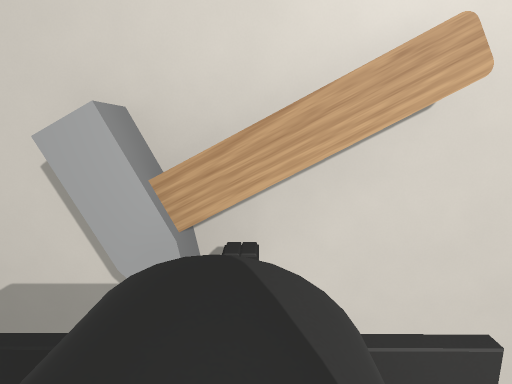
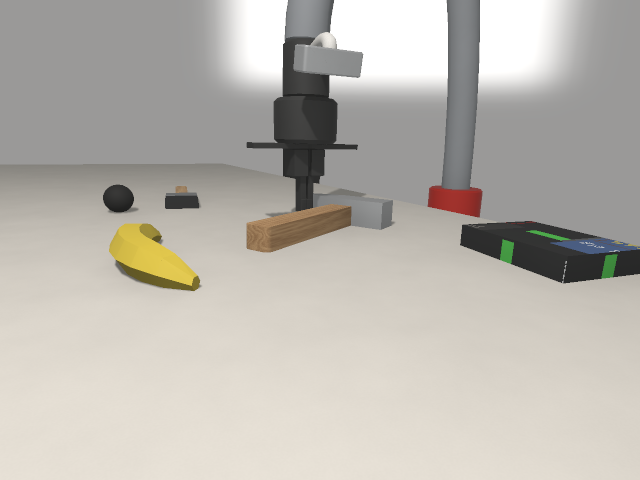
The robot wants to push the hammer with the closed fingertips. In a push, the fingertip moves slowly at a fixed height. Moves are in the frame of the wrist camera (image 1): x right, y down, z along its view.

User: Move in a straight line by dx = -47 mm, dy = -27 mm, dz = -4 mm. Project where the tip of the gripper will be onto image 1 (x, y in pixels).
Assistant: [145, 203]

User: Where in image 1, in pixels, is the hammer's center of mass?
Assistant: [150, 203]

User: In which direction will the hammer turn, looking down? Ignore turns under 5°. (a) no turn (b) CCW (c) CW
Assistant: a

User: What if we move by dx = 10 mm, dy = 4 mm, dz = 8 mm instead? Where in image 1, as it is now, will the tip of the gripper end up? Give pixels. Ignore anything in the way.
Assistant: [262, 260]

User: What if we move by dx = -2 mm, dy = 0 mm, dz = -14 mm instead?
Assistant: [236, 262]
